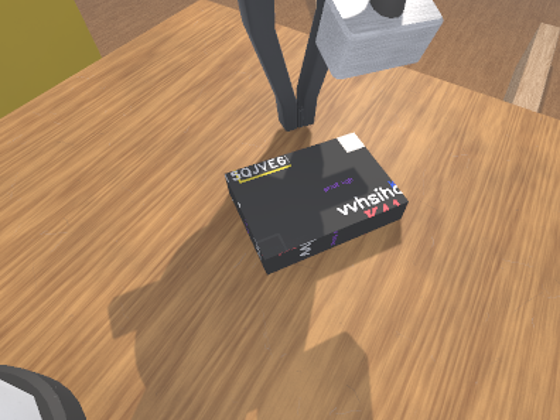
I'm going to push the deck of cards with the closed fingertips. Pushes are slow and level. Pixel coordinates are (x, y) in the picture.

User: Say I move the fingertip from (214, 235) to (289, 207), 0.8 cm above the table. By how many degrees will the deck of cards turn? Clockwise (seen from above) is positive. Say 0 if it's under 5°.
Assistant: 0
